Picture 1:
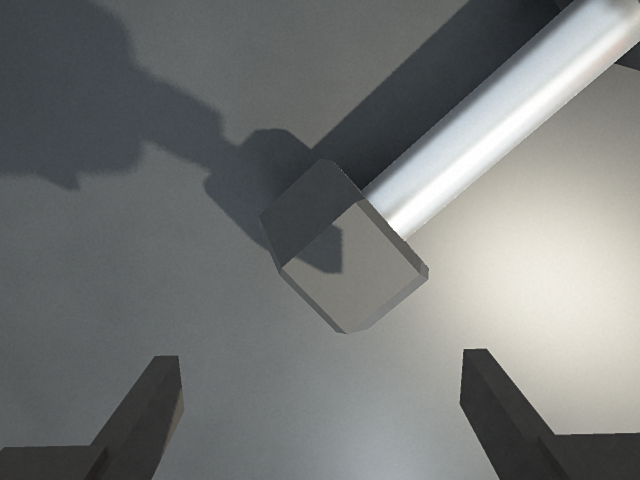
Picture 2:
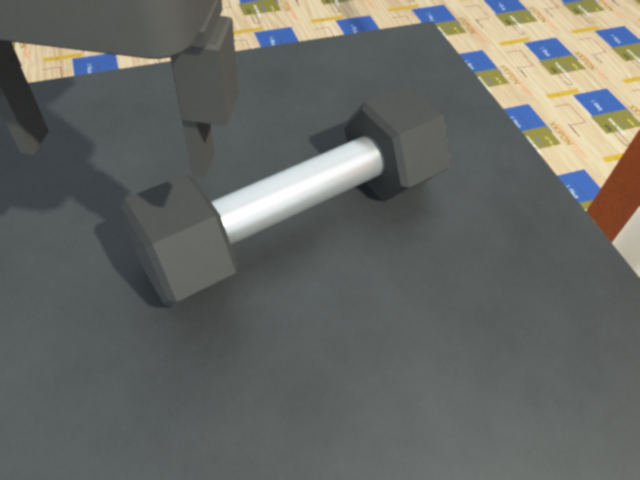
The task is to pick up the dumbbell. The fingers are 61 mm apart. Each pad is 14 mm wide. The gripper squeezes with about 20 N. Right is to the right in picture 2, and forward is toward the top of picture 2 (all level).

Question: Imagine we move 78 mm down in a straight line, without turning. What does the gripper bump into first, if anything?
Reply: The dumbbell
